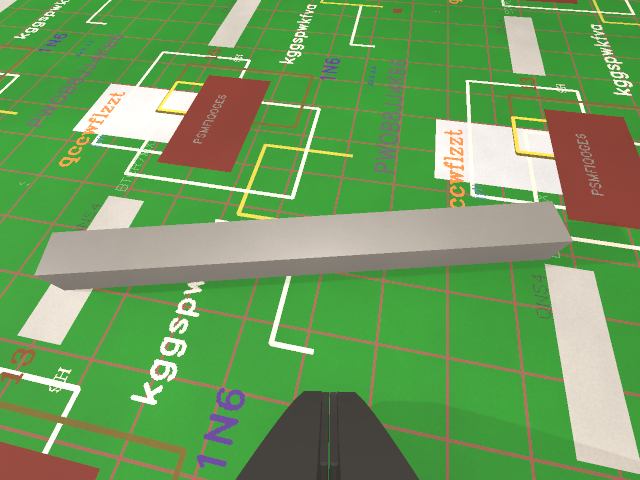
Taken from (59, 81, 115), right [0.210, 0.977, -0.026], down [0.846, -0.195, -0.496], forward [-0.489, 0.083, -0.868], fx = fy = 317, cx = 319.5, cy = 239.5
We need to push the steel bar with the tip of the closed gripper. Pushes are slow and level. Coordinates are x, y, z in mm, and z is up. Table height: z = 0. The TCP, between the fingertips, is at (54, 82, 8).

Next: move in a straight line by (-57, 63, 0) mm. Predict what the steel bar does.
It slides, and turns counterclockwise by about 10° (seen from above).

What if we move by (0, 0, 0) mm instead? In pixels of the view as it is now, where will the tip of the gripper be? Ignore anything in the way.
(329, 401)
